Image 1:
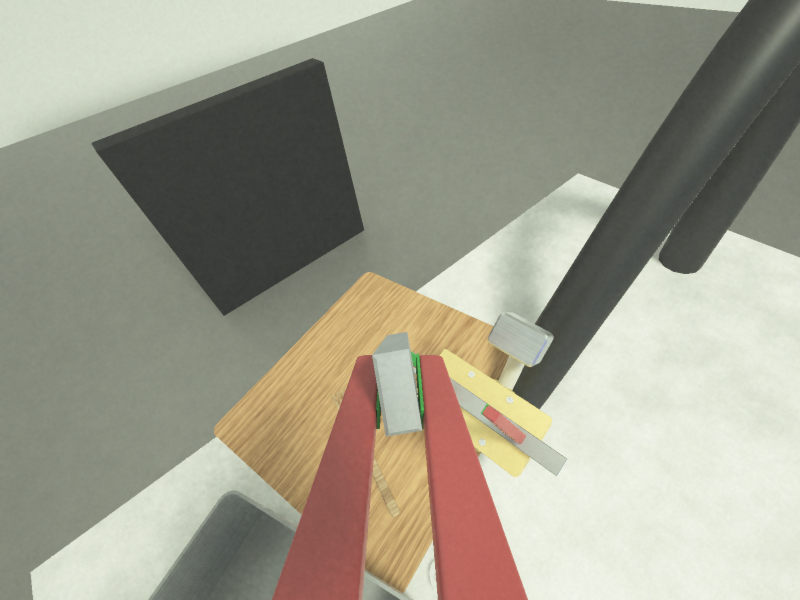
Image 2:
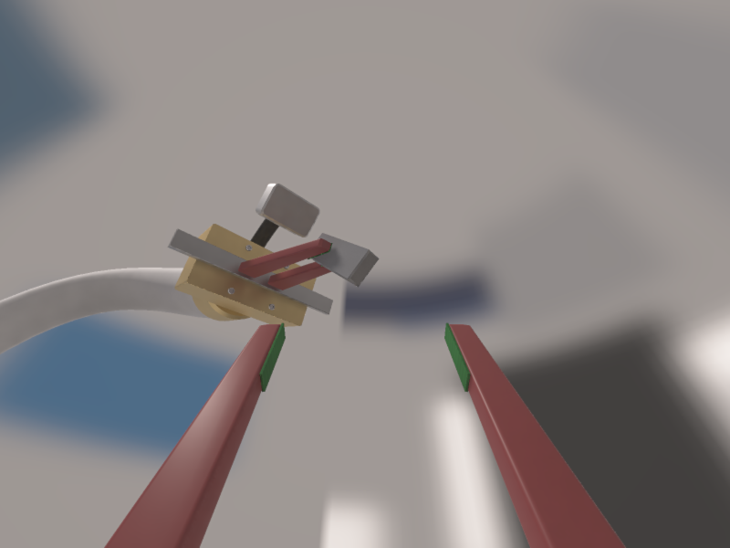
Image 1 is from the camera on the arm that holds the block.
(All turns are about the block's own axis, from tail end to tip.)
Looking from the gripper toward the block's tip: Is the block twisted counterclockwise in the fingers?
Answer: Yes
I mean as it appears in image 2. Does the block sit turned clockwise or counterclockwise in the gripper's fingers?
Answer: Clockwise
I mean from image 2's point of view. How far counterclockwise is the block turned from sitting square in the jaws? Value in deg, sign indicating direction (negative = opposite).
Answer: -10
